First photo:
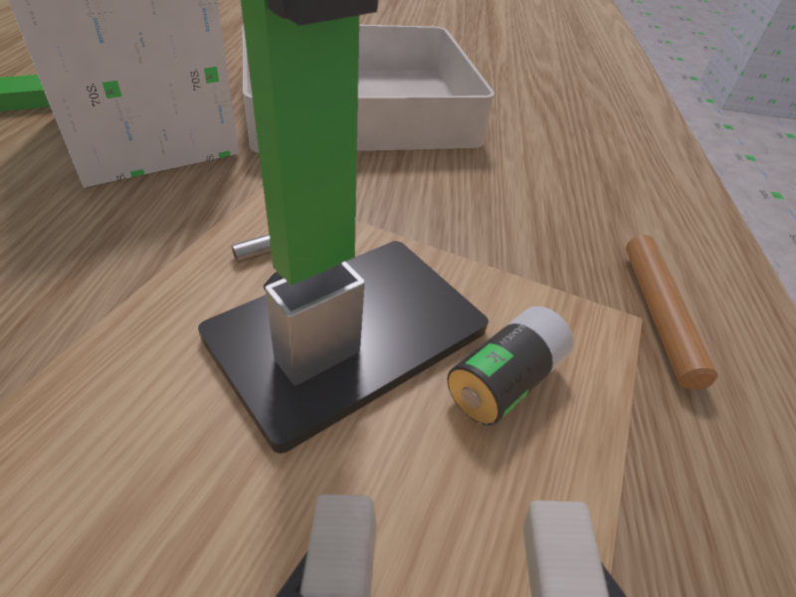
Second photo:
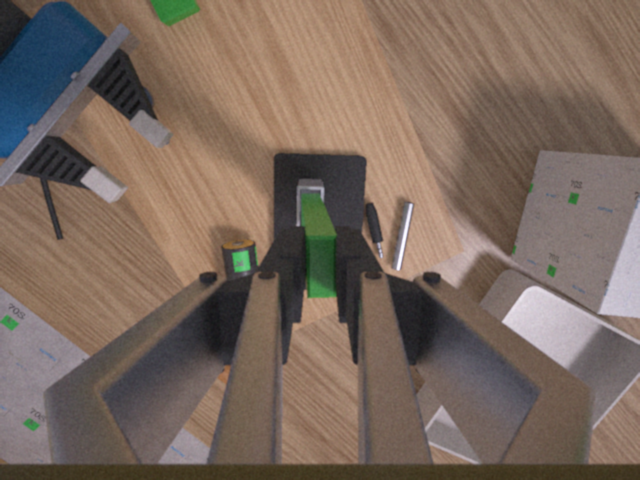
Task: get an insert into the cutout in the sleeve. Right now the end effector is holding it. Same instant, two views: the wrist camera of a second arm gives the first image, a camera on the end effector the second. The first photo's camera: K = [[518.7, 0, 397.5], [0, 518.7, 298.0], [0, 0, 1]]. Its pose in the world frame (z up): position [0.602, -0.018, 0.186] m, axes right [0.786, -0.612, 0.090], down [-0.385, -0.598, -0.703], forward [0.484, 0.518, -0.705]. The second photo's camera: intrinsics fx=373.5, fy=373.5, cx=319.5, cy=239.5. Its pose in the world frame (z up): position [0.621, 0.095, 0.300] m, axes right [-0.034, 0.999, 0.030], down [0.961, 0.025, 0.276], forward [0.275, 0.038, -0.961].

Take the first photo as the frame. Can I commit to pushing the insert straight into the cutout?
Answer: No. Tilt the insert's tail end 2° towards the camera, pivoting on its leading end. Then slide it straight in.
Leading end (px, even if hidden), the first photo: (314, 265)
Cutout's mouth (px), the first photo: (315, 284)
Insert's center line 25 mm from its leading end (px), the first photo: (311, 202)
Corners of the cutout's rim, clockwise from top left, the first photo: (270, 287), (338, 259), (359, 280), (290, 311)
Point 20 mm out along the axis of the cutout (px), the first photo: (314, 239)
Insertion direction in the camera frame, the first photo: [-0.09, 0.70, 0.71]
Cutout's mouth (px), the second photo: (310, 210)
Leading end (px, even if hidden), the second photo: (310, 213)
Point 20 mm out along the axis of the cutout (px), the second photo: (310, 216)
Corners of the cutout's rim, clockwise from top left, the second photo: (300, 188), (321, 189), (319, 231), (299, 230)
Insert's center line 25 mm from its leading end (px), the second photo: (312, 222)
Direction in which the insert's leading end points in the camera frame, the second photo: [-0.07, -0.28, 0.96]
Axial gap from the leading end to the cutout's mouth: 9 mm
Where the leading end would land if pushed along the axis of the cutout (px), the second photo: (310, 210)
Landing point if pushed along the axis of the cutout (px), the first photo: (315, 283)
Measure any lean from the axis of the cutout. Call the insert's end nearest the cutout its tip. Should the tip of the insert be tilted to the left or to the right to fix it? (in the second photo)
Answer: The tip should be tilted to the right.
